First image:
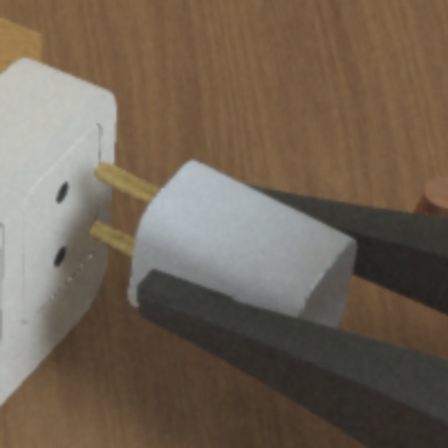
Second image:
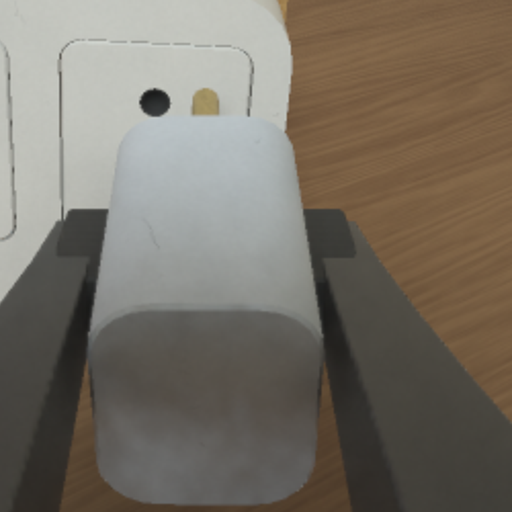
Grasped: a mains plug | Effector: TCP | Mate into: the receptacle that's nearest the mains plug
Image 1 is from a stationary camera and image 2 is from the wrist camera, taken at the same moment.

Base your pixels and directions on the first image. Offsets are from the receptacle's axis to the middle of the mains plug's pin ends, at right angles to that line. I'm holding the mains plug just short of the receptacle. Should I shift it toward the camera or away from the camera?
I should shift it toward the camera.
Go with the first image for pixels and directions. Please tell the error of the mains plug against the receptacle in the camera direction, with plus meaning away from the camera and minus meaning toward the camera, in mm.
+4 mm
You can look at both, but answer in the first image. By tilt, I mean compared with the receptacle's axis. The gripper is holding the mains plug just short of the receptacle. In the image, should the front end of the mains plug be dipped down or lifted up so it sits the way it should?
down
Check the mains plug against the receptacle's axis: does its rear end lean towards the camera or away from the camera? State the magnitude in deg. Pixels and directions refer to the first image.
Away, 2°
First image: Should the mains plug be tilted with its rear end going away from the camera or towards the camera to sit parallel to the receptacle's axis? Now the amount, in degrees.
Towards, 2°
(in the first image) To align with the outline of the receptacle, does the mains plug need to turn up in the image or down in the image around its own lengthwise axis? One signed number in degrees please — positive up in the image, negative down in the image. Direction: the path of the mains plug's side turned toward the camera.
3
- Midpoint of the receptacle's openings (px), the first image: [61, 225]
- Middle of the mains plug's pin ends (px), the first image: [95, 198]
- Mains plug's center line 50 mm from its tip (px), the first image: [284, 294]
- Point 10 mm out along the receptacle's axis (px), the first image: [98, 241]
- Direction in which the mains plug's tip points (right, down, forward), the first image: [-0.84, -0.46, 0.29]
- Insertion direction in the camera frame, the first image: [-0.85, -0.41, 0.34]
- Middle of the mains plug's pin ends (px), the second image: [205, 147]
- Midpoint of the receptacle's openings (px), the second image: [153, 152]
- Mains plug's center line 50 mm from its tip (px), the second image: [205, 354]
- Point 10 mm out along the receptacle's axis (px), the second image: [150, 179]
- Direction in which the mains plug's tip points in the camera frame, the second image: [0.02, -0.53, 0.85]
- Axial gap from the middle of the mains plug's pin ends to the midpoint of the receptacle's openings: 3 mm
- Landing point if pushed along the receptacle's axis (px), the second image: [205, 138]
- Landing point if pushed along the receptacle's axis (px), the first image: [82, 193]
